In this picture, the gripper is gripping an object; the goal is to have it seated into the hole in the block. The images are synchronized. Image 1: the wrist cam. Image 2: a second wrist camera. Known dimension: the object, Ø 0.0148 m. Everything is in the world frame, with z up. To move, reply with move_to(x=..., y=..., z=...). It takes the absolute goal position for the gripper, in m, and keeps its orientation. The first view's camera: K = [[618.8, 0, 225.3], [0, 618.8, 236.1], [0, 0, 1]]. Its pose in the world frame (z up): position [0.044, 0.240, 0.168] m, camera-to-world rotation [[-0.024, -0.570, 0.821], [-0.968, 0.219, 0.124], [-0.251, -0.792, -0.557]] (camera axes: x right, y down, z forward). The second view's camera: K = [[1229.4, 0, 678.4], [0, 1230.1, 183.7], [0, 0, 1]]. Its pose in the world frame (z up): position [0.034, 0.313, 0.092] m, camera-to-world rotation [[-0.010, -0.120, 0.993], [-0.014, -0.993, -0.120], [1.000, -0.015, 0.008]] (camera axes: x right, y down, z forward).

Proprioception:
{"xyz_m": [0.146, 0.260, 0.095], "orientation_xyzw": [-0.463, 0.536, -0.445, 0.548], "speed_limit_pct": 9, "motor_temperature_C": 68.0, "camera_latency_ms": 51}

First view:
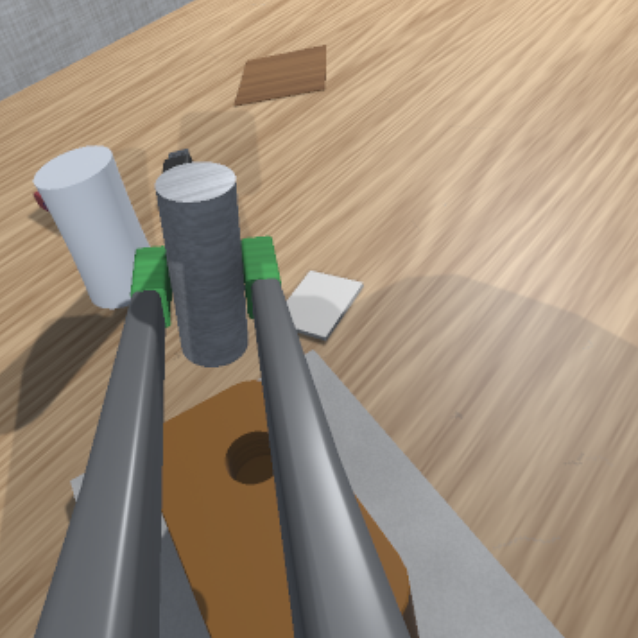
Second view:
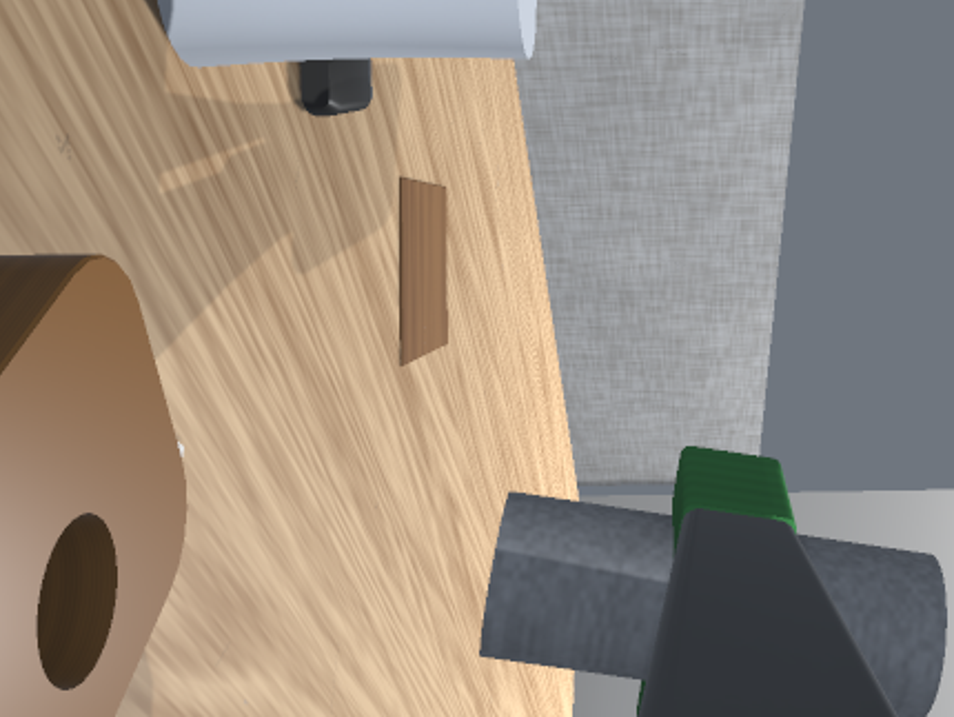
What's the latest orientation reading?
[-0.463, 0.536, -0.445, 0.548]
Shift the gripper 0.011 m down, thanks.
move_to(x=0.146, y=0.260, z=0.084)
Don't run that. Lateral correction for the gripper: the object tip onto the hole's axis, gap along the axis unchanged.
move_to(x=0.142, y=0.260, z=0.095)
